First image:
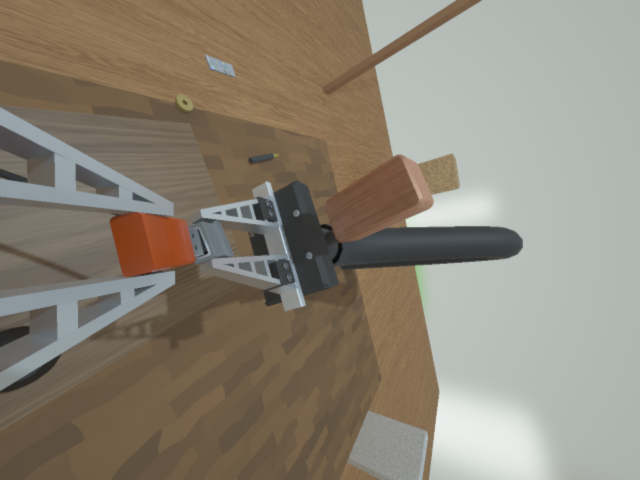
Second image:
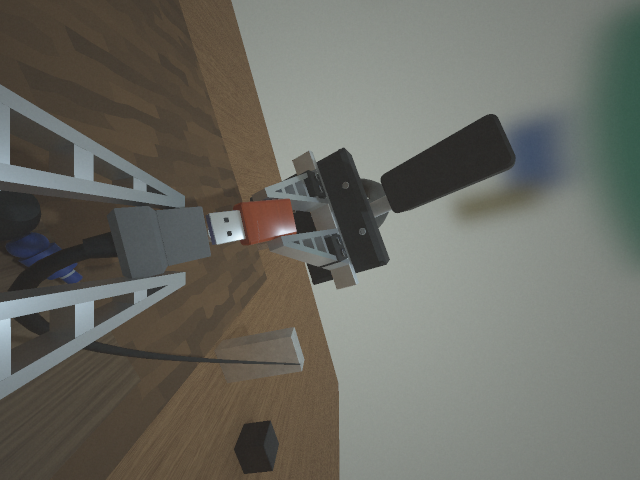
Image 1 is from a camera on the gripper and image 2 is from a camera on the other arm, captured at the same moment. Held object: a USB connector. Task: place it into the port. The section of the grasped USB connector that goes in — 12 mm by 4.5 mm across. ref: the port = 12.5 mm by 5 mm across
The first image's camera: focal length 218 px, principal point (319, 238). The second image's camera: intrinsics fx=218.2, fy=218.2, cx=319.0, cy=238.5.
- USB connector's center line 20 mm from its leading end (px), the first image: (168, 243)

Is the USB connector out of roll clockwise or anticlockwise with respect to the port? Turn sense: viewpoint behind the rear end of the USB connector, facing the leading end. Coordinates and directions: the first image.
clockwise

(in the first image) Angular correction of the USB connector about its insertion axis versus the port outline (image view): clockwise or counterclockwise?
counterclockwise
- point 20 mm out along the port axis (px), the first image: (174, 242)

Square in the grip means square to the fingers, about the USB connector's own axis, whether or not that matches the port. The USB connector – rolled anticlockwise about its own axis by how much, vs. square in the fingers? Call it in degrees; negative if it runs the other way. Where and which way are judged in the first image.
12
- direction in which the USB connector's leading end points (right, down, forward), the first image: [-0.07, 0.01, 1.00]

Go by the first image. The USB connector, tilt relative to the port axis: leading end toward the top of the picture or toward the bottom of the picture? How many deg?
1° up
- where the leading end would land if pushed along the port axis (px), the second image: (202, 231)
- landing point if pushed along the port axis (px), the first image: (198, 242)
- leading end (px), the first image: (195, 242)
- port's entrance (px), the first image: (198, 243)
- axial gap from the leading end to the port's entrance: 3 mm
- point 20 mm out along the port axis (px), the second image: (253, 223)
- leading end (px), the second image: (210, 229)
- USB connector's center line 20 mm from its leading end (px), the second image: (258, 222)
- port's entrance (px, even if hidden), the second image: (202, 230)

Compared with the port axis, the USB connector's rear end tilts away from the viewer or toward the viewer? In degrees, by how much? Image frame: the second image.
2° away
